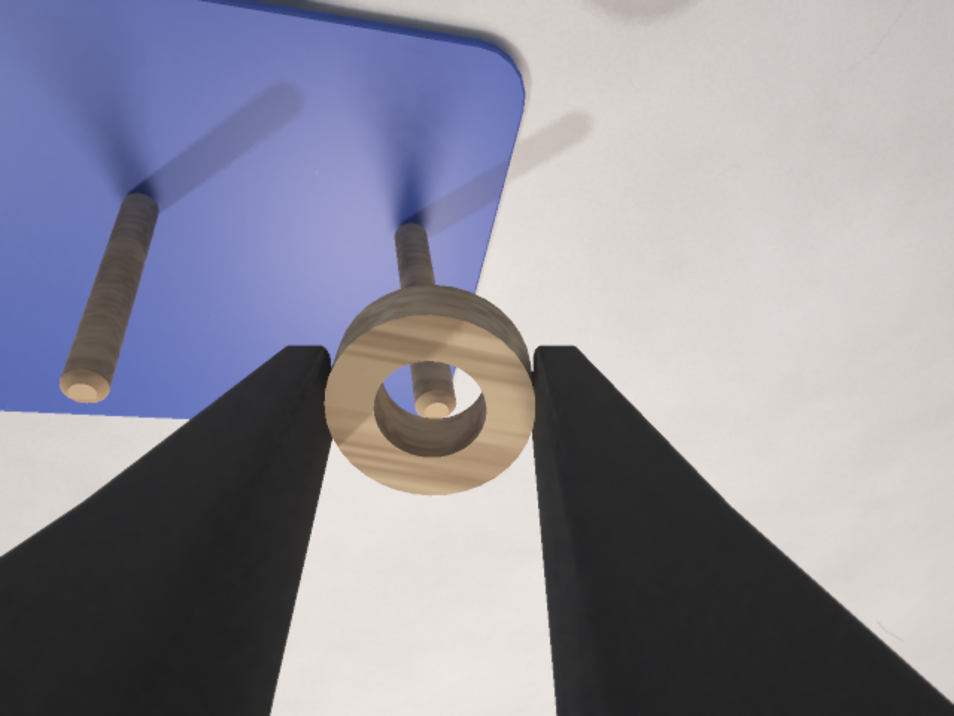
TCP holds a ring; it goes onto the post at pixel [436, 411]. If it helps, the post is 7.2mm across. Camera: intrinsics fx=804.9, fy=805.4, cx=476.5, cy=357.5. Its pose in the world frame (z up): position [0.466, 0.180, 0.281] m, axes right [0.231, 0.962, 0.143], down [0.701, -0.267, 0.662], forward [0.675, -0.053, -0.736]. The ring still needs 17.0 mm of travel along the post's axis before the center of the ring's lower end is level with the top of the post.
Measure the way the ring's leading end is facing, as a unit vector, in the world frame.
[0.27, 0.08, -0.96]
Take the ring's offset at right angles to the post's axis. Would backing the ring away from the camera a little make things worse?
No
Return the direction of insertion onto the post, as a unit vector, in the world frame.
[0.00, 0.00, -1.00]
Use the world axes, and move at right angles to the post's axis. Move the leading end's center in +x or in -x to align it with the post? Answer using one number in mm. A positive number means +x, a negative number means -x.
24.3
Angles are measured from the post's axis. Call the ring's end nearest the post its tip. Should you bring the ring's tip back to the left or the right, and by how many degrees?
The left, 7°
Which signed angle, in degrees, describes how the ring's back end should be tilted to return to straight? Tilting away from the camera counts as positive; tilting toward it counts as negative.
+15°
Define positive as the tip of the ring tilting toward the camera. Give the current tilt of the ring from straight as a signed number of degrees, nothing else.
-15
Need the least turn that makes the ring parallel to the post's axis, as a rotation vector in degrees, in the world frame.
[-5, 16, 0]
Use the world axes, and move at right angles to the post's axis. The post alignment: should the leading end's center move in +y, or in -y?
-y
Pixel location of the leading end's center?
(433, 374)
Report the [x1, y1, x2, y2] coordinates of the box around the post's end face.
[424, 402, 448, 419]
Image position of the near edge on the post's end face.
(435, 403)
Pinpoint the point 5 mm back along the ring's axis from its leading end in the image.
(431, 392)
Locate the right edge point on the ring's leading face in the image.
(530, 365)
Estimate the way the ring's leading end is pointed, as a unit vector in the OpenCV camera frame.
[0.00, -0.47, 0.88]
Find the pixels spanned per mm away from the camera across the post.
4.1
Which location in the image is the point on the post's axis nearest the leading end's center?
(448, 488)
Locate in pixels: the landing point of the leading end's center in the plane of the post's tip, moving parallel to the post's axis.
(422, 298)
